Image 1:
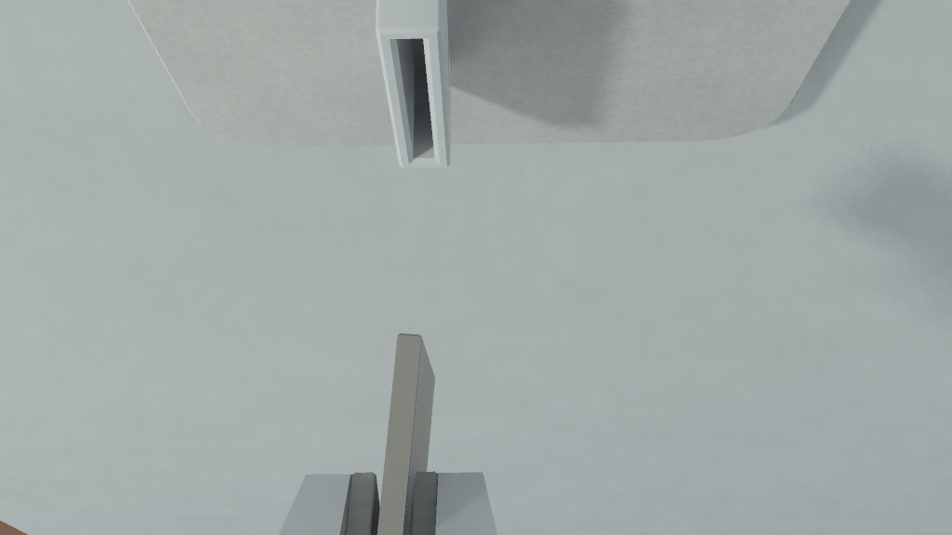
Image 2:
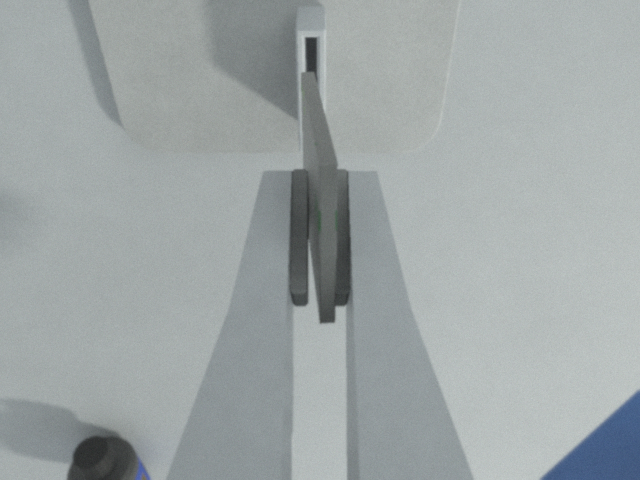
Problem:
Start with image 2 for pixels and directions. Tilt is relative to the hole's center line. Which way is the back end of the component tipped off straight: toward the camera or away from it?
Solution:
The back end is tipped toward the camera.

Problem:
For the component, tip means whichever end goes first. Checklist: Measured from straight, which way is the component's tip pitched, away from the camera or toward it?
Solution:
The tip is pitched 6° away from the camera.

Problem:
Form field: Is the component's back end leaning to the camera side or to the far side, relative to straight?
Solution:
The back end leans 6° to the camera side.

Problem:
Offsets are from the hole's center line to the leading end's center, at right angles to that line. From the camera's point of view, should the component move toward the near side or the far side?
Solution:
Toward the far side.

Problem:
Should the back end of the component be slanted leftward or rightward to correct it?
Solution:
It should be slanted leftward.
